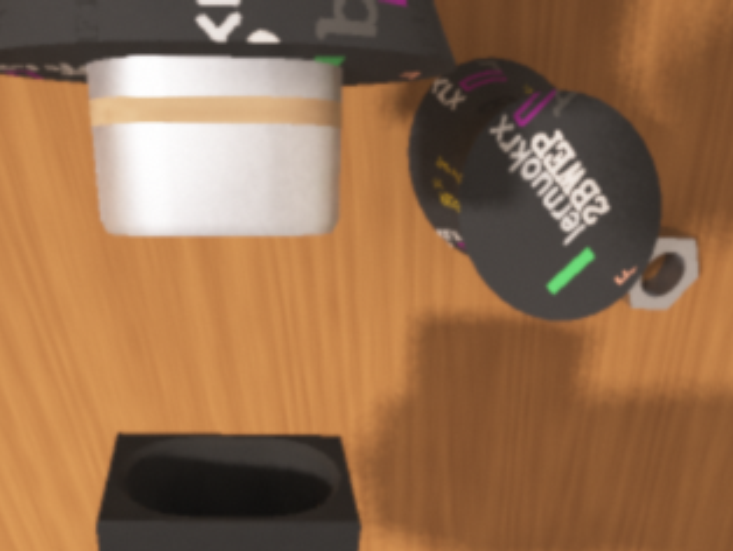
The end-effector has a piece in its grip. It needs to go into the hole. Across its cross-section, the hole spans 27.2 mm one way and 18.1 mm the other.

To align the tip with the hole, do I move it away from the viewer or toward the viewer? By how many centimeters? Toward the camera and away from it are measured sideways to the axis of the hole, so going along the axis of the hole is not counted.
Toward, 0.5 cm
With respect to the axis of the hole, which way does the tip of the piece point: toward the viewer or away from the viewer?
Toward
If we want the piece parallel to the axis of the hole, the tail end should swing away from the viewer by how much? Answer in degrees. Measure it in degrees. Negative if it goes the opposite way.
-12
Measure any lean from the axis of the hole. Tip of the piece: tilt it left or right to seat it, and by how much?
Left by 2°
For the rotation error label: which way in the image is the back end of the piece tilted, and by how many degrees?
Left, 2°
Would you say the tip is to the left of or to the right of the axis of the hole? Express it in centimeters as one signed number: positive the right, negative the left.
-0.1
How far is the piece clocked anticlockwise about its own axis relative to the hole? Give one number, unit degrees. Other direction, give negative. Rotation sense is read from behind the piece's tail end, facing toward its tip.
0
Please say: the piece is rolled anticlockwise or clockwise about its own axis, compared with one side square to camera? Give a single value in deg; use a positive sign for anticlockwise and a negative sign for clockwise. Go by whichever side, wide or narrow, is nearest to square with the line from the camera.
-1
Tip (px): x=221, y=231
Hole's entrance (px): x=230, y=473
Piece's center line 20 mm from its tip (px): x=214, y=25
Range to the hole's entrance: 10.6 cm
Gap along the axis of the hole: 2.9 cm
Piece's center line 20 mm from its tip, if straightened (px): x=220, y=23
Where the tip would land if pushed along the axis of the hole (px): x=223, y=453
